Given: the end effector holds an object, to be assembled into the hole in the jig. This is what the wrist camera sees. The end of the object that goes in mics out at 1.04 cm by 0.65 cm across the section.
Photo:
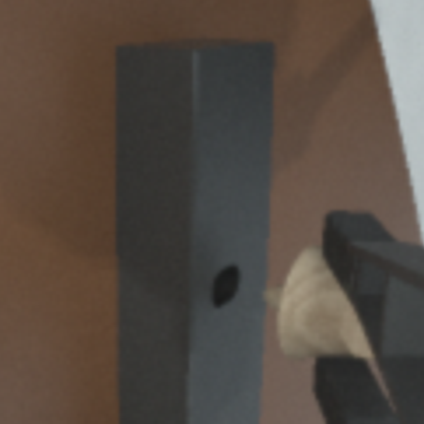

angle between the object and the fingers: 56 deg
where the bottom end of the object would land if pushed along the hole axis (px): (241, 289)
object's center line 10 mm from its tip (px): (312, 303)

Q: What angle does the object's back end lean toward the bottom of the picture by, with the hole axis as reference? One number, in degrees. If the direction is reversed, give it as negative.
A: 0

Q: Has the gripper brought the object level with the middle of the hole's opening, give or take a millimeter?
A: no

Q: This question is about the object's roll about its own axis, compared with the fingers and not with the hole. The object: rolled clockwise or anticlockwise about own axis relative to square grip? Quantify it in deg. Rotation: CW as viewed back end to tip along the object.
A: Unclear from this view: somewhere between 32 deg clockwise and 1 deg anticlockwise. A closer look or another angle would help.
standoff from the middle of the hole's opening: 6.4 mm

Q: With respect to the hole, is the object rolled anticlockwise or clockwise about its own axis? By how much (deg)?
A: Can't tell exactly from this view: somewhere between 27 deg clockwise and 5 deg anticlockwise. A closer look or another angle would help.

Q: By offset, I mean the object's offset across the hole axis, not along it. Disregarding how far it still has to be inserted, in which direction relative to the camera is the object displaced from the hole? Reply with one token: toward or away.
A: away

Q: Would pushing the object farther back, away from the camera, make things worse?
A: Yes
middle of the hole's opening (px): (226, 285)
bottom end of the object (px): (268, 294)

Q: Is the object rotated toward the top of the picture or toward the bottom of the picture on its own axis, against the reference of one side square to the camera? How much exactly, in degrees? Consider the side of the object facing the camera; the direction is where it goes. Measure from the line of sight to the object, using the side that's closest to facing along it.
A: Can't tell exactly from this view: probably between 6 deg up and 27 deg down. A closer look or another angle would help.
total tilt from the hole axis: 0 deg
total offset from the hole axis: 7.3 mm
